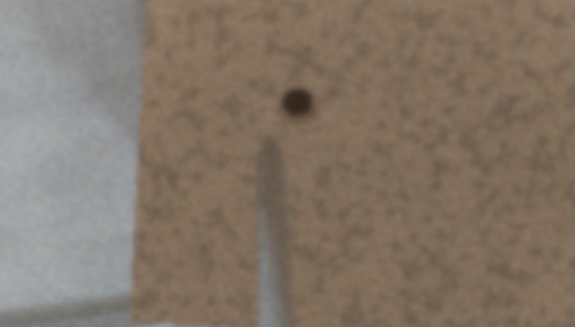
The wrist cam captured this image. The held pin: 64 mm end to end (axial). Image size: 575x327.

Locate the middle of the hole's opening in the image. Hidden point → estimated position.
(297, 104)
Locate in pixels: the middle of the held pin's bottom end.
(269, 136)
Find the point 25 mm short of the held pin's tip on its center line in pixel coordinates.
(275, 292)
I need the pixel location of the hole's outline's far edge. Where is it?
(298, 119)
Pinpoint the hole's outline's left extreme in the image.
(280, 105)
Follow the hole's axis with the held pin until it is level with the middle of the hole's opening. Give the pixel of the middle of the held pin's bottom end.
(268, 92)
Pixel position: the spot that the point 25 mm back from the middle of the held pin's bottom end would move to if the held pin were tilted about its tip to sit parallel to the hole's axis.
(274, 278)
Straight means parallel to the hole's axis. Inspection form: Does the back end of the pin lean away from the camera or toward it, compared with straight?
The back end leans 3.2° away from the camera.
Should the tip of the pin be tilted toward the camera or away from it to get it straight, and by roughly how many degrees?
Away from the camera, 3.2°
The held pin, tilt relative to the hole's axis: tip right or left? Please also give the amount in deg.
0.0 deg
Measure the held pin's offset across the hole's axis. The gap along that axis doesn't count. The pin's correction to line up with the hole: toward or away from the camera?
Away
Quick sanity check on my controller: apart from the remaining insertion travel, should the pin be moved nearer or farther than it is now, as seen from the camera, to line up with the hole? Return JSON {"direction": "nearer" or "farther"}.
{"direction": "farther"}
